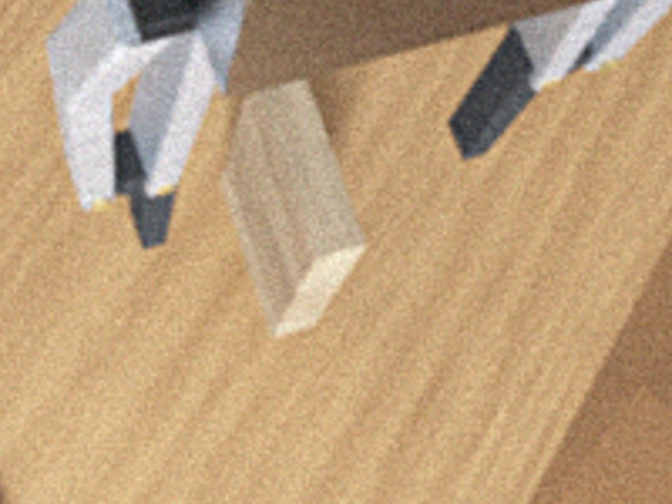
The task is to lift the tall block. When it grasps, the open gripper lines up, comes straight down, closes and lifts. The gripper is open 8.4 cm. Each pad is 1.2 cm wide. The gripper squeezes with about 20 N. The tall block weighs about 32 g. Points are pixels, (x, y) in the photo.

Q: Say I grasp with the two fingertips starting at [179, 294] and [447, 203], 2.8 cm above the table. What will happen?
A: It's held firmly, and lifts cleanly.
